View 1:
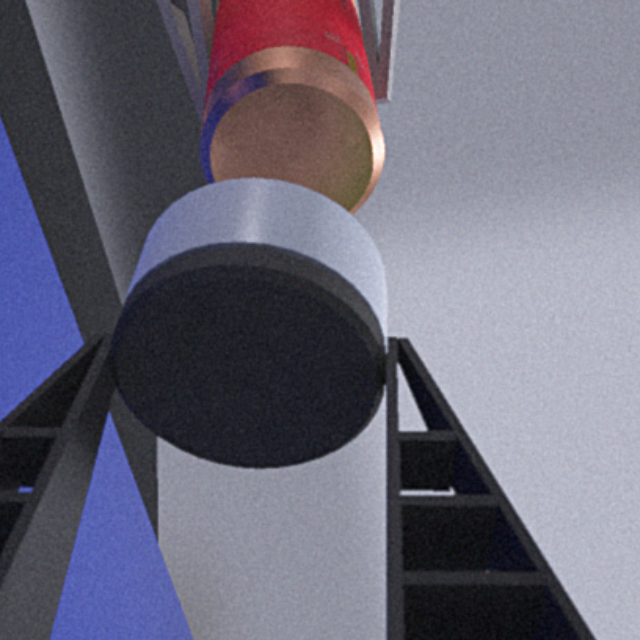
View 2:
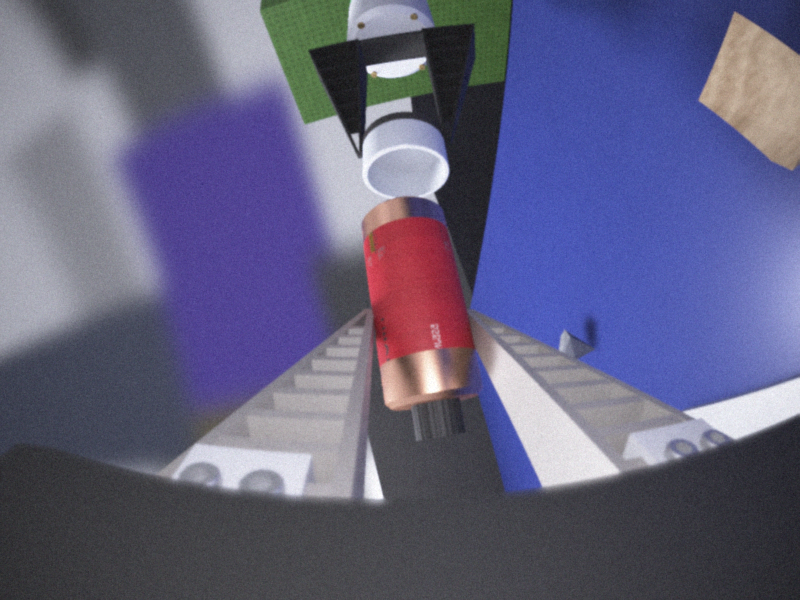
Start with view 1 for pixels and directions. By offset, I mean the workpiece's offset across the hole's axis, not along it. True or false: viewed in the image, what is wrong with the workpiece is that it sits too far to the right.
True
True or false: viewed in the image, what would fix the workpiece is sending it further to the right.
False
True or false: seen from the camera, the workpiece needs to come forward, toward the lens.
False
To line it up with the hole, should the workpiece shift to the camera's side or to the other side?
the other side
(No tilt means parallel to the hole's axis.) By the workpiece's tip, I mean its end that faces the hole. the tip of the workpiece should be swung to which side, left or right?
left
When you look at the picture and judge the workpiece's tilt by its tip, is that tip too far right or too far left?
The tip is too far right.
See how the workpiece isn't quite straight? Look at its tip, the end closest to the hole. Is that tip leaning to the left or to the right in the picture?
Right
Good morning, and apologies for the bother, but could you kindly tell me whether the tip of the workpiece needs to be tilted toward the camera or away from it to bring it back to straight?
Away
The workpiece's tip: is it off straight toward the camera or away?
Toward, by 2°.
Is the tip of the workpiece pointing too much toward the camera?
Yes
